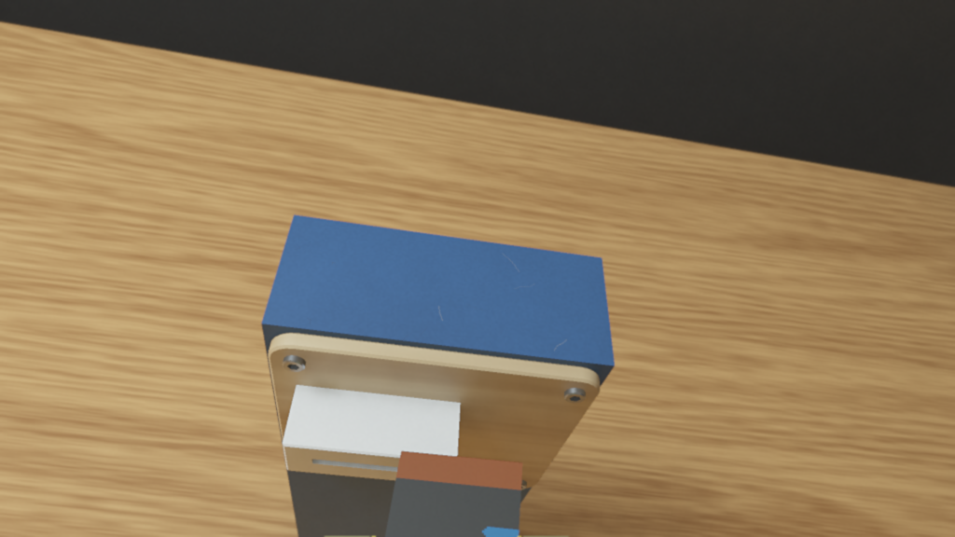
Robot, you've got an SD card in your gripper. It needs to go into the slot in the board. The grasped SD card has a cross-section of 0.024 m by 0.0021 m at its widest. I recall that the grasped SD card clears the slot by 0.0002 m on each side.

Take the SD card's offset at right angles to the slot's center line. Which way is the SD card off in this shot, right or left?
It's off to the right.

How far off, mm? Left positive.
-18.7 mm

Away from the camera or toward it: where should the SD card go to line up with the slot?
Away from it

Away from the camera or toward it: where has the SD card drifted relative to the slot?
Toward it

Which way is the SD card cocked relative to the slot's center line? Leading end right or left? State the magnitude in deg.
Right, 4 degrees

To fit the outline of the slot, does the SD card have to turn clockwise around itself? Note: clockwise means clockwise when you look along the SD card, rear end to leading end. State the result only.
Yes

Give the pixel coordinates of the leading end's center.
(461, 458)

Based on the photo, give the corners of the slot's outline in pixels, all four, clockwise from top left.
(312, 458), (426, 470), (424, 474), (312, 463)

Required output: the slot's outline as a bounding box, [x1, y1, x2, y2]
[312, 458, 426, 474]

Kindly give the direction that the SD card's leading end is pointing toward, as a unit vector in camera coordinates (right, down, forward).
[0.10, -0.77, 0.63]

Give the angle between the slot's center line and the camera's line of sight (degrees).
69 degrees

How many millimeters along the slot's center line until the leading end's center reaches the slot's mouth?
2.6 mm

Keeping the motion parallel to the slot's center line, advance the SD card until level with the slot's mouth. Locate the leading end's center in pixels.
(462, 445)
